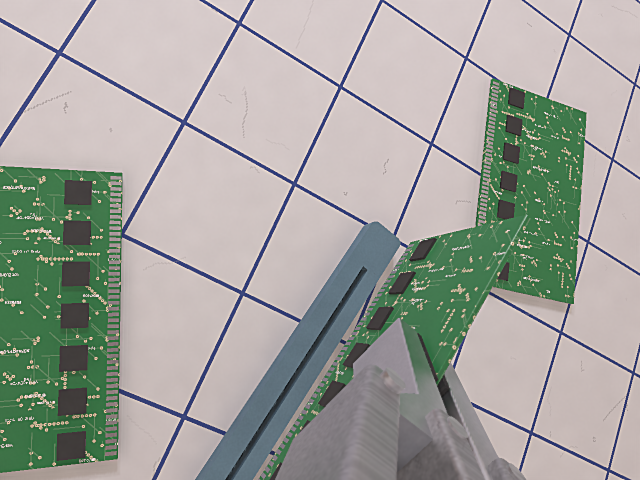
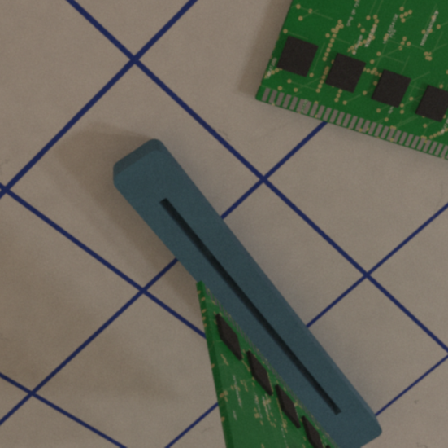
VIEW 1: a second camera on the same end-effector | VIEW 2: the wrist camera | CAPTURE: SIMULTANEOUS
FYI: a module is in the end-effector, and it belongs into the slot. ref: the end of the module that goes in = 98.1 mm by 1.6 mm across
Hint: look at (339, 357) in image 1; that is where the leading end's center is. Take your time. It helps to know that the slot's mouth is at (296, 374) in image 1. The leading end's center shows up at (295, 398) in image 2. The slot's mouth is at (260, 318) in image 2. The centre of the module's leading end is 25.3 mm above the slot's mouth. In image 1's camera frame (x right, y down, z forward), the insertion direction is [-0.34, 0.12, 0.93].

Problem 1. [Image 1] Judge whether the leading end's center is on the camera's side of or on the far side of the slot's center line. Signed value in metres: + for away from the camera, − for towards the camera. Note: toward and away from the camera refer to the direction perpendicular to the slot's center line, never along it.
0.0041
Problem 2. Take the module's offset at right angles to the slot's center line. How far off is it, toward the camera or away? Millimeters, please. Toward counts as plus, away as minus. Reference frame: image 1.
-4.1 mm
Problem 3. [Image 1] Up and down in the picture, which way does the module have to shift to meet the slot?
Down
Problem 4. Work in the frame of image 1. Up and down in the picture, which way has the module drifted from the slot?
Up
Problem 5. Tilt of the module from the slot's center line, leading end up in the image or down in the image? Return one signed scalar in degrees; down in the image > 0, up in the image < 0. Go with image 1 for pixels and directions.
1
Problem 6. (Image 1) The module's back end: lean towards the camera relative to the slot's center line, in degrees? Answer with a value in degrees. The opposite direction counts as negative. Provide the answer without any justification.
-2
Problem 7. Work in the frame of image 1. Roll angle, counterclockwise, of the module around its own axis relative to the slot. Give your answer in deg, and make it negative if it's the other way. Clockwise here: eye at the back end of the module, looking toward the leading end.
-1
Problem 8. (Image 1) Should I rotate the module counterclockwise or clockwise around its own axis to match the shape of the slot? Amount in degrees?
1 degree counterclockwise
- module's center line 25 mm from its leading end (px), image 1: (374, 363)
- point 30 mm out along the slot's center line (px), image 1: (325, 385)
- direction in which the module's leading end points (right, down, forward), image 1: [-0.37, 0.13, 0.92]
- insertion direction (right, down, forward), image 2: [-0.21, -0.46, 0.86]
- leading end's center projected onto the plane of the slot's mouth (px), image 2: (276, 342)
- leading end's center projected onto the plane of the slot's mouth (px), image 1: (313, 351)
